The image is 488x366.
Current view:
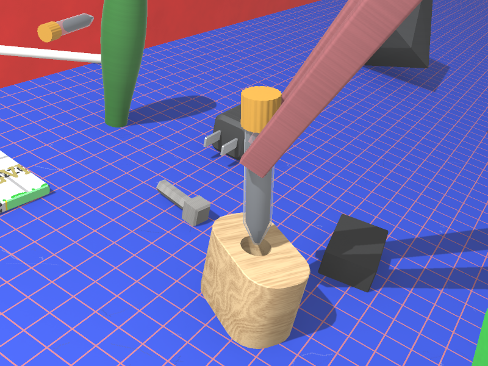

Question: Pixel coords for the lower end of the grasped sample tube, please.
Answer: (256, 243)
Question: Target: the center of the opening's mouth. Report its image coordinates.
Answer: (255, 245)
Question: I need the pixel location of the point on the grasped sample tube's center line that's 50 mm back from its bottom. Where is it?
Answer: (260, 134)
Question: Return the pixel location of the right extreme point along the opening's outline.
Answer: (271, 249)
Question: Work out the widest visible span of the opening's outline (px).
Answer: 32 px
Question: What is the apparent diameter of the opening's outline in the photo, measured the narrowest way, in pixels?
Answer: 19 px
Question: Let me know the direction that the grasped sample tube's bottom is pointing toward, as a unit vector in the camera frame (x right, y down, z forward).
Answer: [-0.01, 0.86, 0.50]
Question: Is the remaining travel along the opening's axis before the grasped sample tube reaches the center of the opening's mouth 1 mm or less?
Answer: Yes
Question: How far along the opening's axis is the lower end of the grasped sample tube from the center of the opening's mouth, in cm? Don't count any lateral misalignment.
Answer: 0.0 cm
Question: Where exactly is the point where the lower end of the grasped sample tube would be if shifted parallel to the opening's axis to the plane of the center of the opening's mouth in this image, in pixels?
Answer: (256, 243)
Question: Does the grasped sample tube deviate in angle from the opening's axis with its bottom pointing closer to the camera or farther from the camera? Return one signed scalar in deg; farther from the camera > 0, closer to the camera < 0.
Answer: 0
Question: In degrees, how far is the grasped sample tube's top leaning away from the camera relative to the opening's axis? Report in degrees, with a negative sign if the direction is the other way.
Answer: 0
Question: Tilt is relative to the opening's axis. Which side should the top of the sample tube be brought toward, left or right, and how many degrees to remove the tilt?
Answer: Right, 10°
